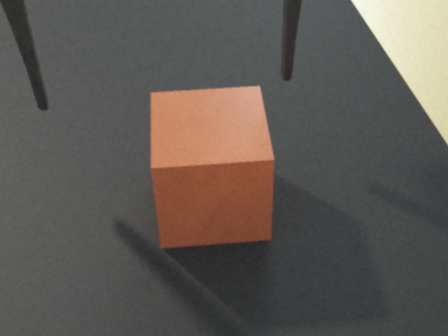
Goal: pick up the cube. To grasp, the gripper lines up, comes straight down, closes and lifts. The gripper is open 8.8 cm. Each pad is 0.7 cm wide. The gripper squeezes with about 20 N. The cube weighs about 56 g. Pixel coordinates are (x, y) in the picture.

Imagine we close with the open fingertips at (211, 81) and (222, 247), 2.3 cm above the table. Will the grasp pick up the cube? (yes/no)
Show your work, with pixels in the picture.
Way in: clear.
The fingers overlap it by 1.7 cm from their tips.
Width at the pads: 3.9 cm
Once gripped, the pads press on it head-on.
Weight: about 56 g
Center of mass: (210, 166), 0.2 cm horizontally from the middle of where it's gripped
The pads can hold that.
Answer: yes
